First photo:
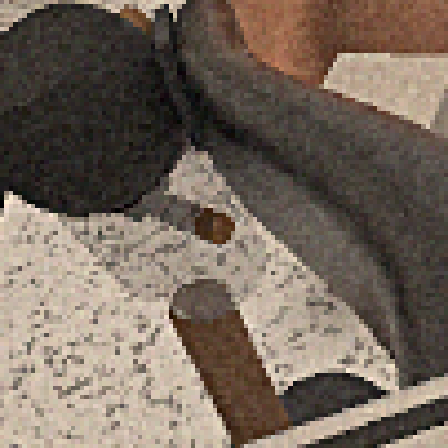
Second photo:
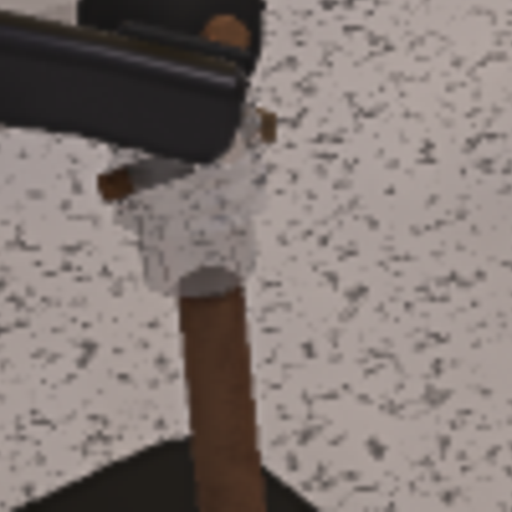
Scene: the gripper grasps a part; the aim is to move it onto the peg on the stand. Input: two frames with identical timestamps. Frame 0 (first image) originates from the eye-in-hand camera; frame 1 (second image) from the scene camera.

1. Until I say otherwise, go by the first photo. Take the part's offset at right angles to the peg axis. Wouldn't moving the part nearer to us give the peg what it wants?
No
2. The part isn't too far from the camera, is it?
No, it isn't.
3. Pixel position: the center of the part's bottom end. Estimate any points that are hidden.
[218, 275]
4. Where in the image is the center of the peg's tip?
[197, 299]
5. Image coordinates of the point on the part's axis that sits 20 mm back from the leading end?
[131, 176]
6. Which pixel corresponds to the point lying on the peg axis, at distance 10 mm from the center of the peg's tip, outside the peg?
[170, 244]
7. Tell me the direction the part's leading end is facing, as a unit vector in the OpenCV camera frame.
[0.51, 0.67, 0.54]
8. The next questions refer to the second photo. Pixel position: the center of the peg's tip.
[209, 282]
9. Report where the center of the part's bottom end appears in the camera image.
[201, 277]
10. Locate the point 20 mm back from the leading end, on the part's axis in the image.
[182, 117]
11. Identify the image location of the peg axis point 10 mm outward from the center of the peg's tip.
[202, 210]
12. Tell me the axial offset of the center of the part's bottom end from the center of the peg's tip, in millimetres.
3.2 mm
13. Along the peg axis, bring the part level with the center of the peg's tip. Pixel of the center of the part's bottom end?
[203, 299]
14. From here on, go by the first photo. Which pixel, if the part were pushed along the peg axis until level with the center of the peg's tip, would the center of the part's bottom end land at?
[226, 293]
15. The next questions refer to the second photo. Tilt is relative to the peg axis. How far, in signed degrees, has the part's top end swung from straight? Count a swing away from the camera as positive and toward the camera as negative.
+12°
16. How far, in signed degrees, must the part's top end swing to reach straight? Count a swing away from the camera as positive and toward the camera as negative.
-12°
